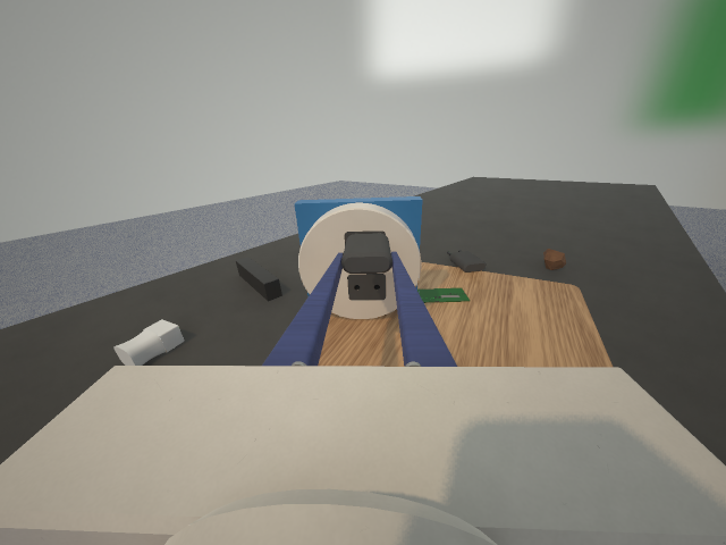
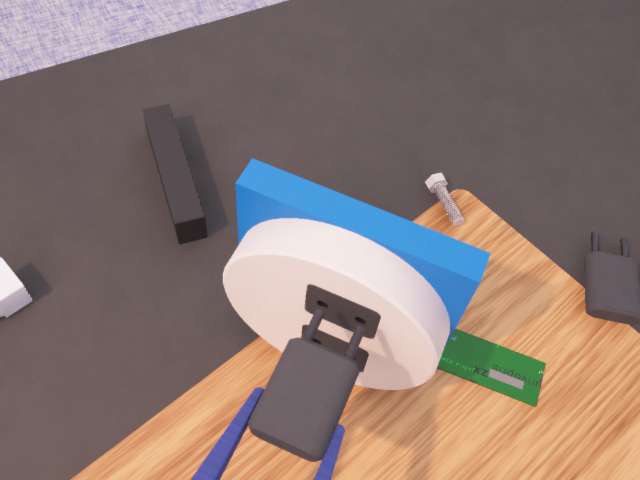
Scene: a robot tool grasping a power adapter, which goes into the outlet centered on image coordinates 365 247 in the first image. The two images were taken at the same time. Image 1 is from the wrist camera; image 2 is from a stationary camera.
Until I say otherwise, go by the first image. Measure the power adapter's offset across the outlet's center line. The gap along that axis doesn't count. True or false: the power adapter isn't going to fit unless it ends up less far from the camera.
False
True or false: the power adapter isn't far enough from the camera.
True
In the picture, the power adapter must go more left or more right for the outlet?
More left
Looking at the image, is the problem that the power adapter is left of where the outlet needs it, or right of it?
It's right of it.
